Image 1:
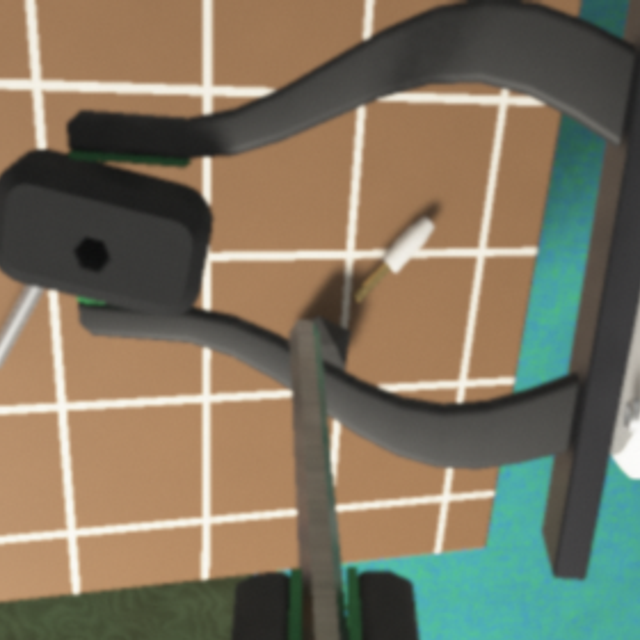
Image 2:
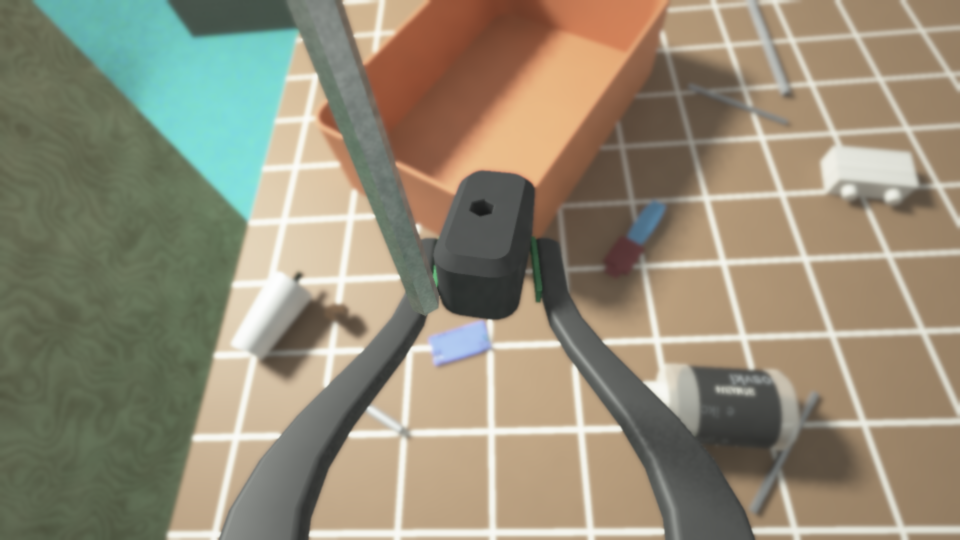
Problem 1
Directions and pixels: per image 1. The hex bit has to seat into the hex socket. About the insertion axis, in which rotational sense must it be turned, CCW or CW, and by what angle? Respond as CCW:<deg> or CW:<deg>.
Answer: CW:12
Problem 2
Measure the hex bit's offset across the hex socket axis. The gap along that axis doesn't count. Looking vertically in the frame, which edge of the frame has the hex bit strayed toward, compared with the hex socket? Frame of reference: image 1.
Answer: The bottom edge
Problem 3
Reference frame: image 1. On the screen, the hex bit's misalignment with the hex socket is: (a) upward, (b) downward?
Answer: (b) downward
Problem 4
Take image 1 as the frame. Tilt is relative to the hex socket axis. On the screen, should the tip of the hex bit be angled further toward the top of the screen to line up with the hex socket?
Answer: No
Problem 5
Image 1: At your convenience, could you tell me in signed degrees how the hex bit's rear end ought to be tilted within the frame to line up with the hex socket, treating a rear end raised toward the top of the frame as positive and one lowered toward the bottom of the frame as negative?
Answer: +6°
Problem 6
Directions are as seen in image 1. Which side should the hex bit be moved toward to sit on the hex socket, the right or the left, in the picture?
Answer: left
